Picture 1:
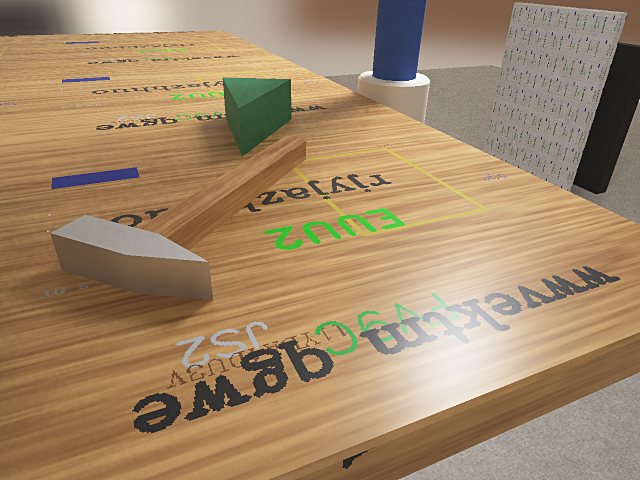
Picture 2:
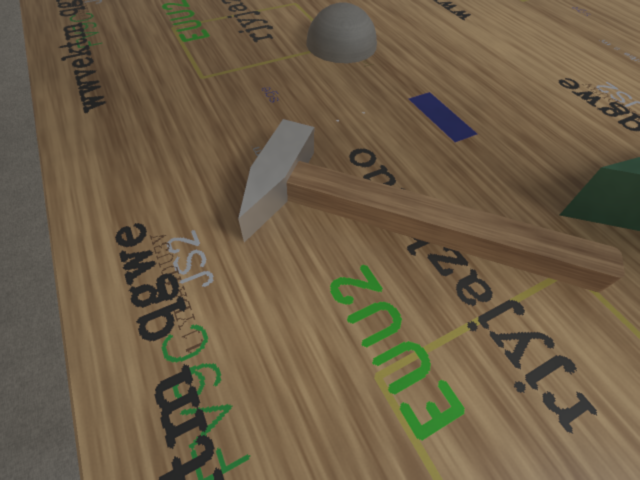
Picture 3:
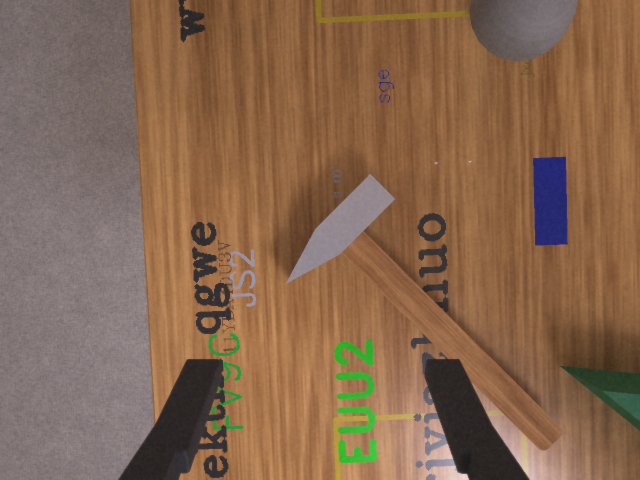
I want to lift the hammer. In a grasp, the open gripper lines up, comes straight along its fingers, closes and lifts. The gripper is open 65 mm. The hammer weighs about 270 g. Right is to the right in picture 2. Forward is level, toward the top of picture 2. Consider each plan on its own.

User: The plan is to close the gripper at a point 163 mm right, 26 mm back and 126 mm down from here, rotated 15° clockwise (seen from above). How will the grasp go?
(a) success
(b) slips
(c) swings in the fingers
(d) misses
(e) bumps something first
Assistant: b

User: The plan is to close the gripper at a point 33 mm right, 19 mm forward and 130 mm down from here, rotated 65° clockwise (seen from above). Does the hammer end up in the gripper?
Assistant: No.
